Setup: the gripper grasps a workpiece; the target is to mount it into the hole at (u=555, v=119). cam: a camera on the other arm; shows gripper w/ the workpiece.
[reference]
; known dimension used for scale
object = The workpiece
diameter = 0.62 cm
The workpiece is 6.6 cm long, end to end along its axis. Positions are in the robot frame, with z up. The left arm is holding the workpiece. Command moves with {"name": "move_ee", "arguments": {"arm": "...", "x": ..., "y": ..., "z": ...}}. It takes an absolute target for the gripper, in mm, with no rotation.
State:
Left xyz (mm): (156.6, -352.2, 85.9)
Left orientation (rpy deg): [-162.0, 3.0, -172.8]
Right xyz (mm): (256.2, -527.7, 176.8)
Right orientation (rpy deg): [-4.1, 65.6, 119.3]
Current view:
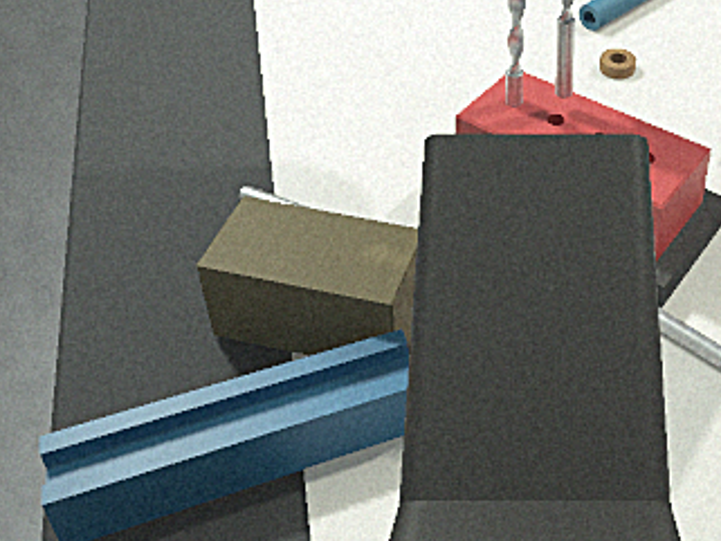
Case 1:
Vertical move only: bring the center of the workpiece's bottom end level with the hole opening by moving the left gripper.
{"name": "move_ee", "arguments": {"arm": "left", "x": 156.6, "y": -352.2, "z": 79.5}}
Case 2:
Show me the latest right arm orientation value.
[-4.1, 65.6, 119.3]
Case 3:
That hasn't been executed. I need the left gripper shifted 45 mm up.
{"name": "move_ee", "arguments": {"arm": "left", "x": 156.6, "y": -352.2, "z": 130.9}}
